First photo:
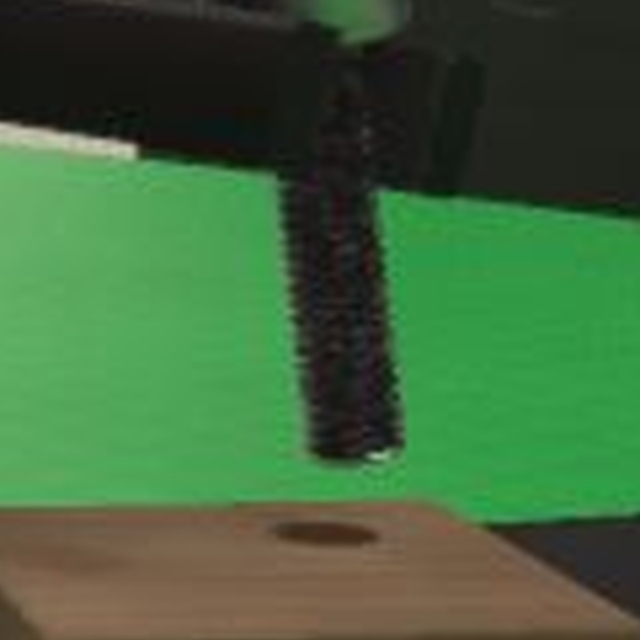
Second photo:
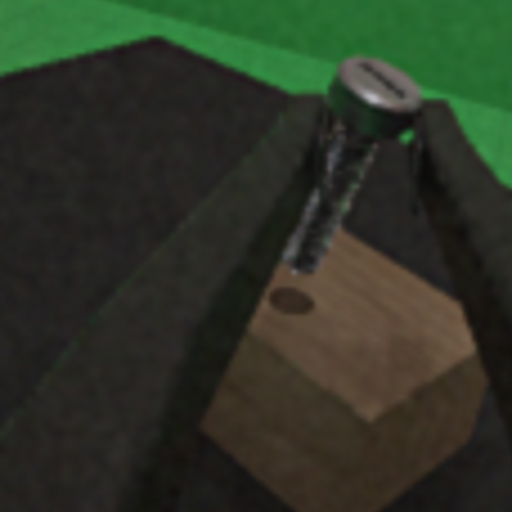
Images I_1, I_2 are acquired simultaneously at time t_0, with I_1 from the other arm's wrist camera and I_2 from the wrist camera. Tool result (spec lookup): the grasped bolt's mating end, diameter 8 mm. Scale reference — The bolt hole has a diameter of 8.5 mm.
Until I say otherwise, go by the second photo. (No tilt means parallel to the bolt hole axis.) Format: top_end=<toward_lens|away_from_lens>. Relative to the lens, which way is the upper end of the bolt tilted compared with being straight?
top_end=toward_lens

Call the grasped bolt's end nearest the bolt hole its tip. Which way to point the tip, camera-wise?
Toward the camera.

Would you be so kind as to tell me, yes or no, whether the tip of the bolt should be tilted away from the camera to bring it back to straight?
No

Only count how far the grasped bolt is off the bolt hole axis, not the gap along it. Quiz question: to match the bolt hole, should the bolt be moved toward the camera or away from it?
Toward it

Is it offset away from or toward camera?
Away

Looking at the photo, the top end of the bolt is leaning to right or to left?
right

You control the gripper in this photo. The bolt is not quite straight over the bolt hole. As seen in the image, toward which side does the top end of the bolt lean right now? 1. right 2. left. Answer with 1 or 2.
1
